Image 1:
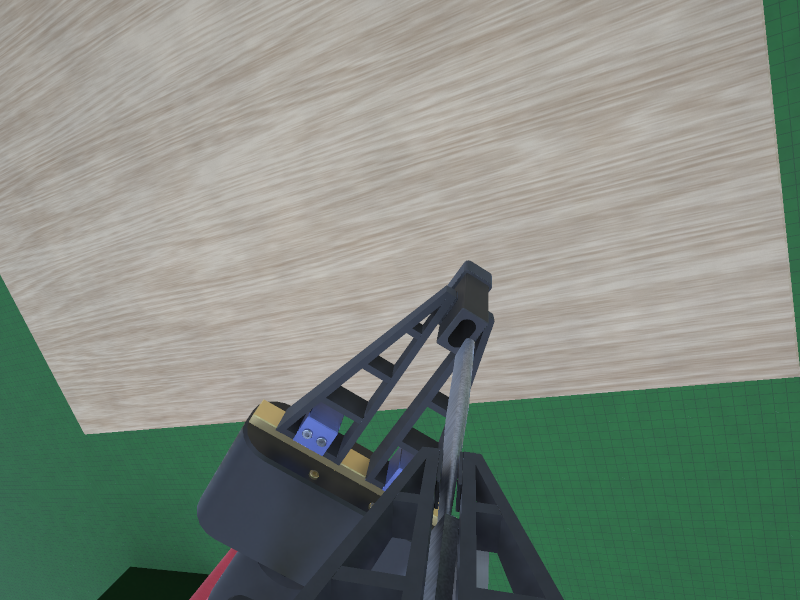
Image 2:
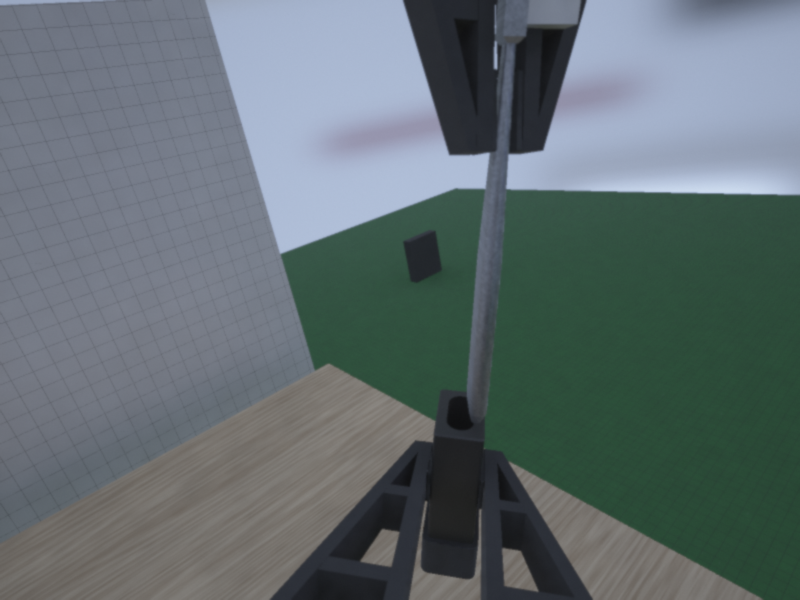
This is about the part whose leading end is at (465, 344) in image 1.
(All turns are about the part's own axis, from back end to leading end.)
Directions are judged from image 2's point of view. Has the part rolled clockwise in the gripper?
Yes
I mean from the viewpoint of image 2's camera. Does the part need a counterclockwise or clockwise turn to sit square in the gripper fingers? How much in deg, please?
22.6 degrees counterclockwise
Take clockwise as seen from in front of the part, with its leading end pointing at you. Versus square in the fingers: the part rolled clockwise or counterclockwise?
Counterclockwise
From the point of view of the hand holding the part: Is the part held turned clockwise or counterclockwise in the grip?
Clockwise
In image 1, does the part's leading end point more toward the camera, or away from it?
Away
